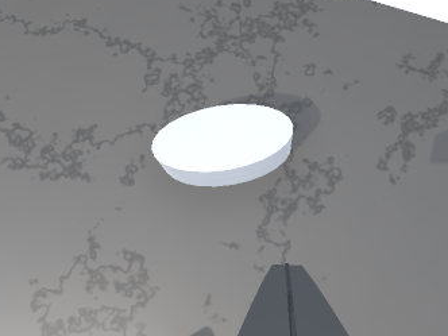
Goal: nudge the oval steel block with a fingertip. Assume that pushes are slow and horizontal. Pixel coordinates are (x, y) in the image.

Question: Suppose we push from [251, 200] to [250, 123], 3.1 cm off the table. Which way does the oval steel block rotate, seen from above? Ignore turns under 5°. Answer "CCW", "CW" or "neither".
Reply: CCW
